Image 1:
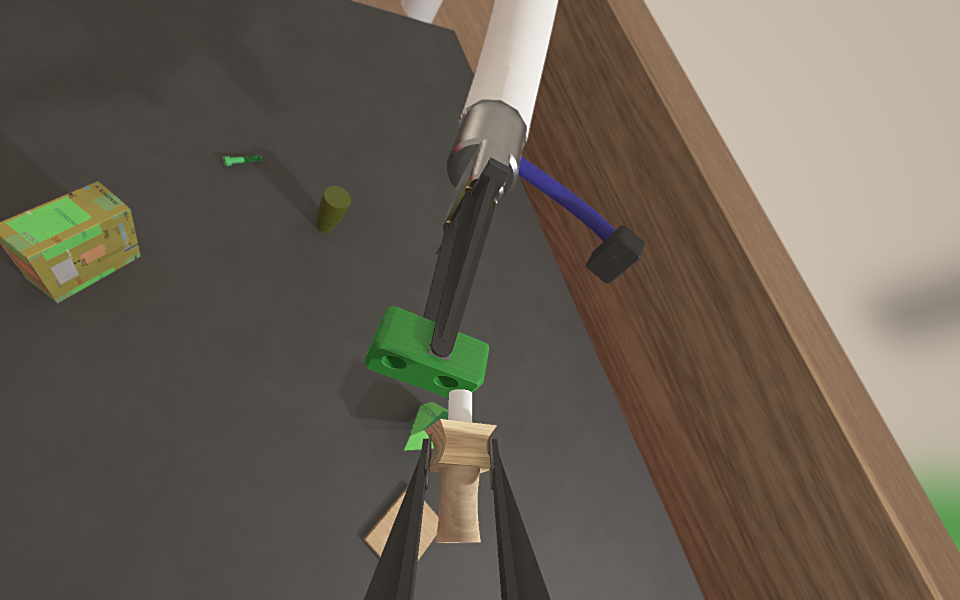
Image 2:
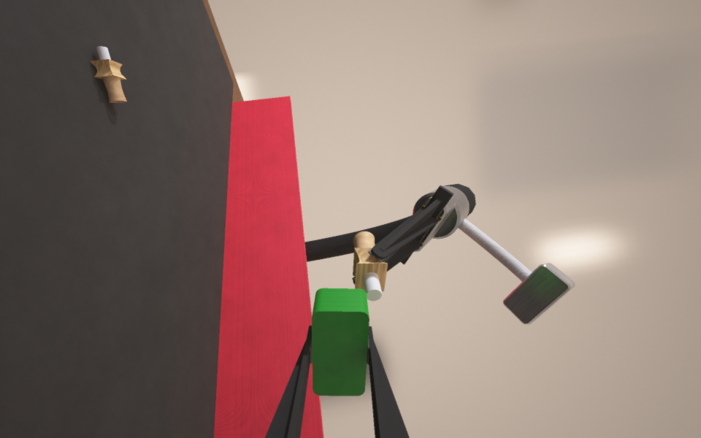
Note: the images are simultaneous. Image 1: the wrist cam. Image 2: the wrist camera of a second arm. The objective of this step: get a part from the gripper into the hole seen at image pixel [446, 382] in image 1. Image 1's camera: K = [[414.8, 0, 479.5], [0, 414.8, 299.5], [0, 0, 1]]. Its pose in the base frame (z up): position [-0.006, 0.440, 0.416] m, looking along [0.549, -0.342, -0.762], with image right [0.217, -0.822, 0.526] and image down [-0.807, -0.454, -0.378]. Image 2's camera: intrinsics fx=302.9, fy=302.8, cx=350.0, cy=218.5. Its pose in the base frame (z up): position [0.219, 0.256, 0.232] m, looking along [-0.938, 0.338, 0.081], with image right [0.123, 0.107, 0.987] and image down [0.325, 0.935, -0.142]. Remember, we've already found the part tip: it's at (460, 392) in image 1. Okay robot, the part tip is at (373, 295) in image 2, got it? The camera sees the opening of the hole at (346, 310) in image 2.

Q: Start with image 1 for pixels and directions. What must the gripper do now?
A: Swing the part's tail end 11° left and 7° toward the camera, pivoting on its leading end. Move the part 0.0077 m left and 0.0157 m away from the camera. Then slide it straight in.
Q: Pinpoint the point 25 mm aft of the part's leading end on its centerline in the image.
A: (459, 451)
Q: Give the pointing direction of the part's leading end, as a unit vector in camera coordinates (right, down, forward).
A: [-0.01, -0.86, 0.52]
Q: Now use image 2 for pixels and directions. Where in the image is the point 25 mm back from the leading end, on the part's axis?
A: (369, 268)
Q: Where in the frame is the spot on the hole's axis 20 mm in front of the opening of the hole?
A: (345, 291)
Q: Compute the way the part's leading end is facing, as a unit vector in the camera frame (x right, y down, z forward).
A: [0.07, 0.53, -0.84]
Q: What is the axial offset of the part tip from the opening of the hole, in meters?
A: 0.0115 m
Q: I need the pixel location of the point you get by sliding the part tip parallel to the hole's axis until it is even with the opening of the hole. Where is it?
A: (375, 306)
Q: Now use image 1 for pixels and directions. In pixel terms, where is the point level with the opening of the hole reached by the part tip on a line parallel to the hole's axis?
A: (465, 370)
